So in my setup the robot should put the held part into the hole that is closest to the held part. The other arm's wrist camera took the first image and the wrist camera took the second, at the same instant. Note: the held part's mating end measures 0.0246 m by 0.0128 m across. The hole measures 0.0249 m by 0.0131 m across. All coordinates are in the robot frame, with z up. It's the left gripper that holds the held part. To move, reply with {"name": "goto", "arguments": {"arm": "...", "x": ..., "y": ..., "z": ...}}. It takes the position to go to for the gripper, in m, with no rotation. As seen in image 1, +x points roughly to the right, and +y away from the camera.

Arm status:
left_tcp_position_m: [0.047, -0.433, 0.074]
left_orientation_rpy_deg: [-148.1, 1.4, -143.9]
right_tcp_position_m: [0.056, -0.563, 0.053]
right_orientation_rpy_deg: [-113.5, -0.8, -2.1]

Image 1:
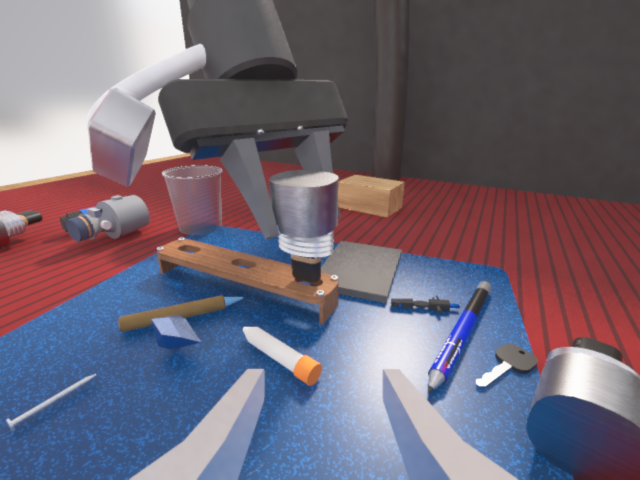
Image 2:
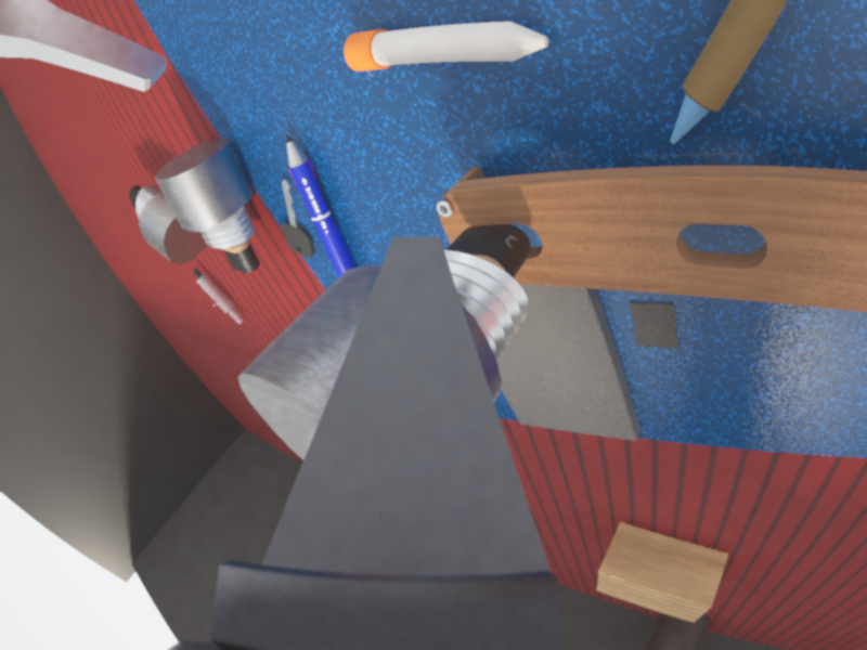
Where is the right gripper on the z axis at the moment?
0.053

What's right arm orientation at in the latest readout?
[-113.5, -0.8, -2.1]
